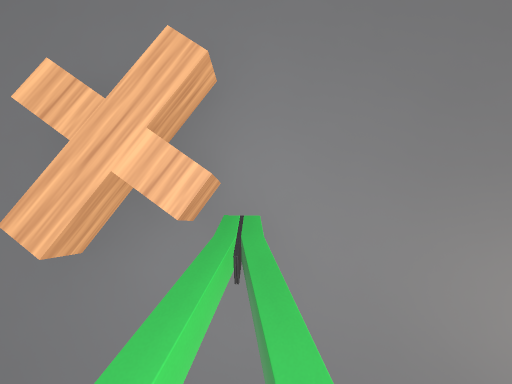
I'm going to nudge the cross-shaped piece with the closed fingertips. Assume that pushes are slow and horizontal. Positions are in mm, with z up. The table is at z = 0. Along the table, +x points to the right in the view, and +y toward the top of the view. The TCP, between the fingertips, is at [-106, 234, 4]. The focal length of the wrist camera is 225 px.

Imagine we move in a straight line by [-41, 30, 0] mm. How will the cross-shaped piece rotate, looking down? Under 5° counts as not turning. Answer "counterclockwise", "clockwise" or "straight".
straight
